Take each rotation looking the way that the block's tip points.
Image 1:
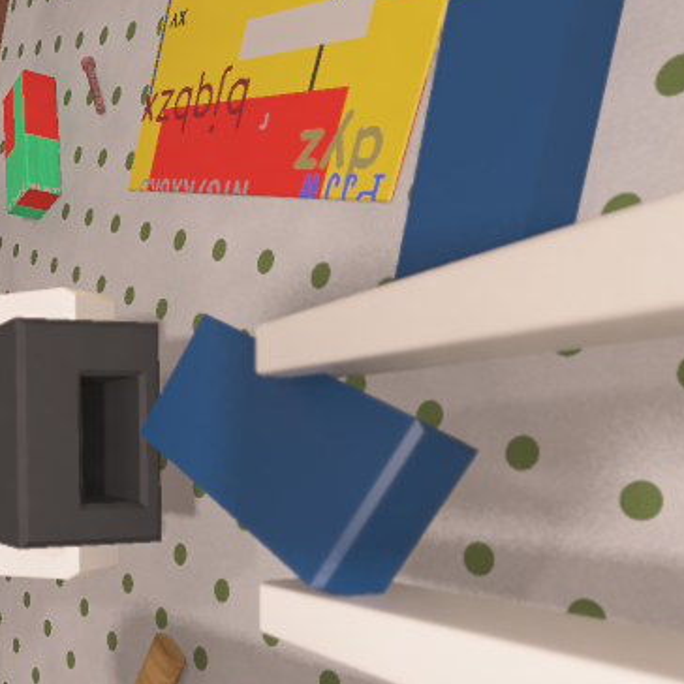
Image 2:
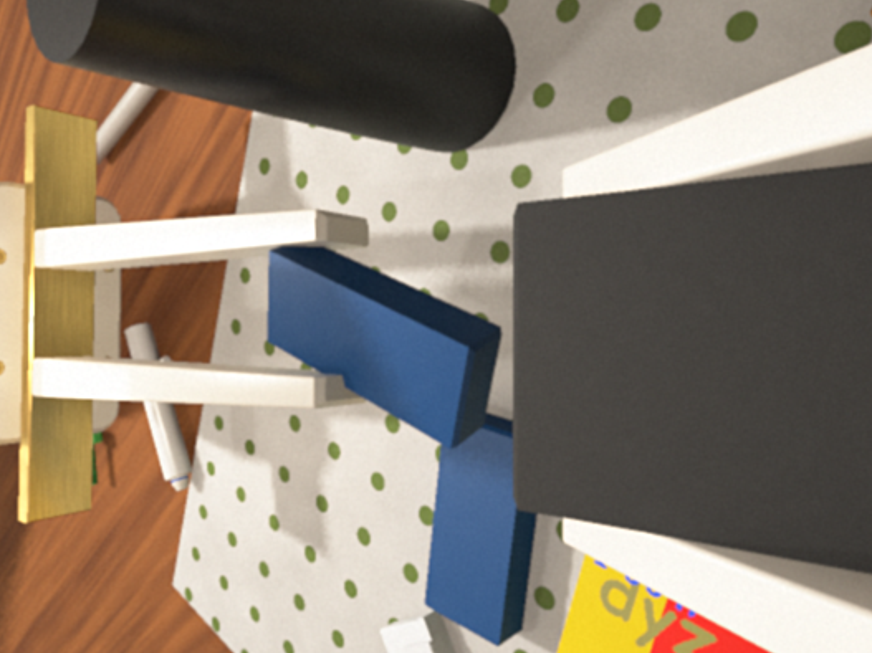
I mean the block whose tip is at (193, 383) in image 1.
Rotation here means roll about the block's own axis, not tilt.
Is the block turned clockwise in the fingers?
yes
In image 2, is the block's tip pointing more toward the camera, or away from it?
toward
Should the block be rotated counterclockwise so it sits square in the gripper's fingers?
yes
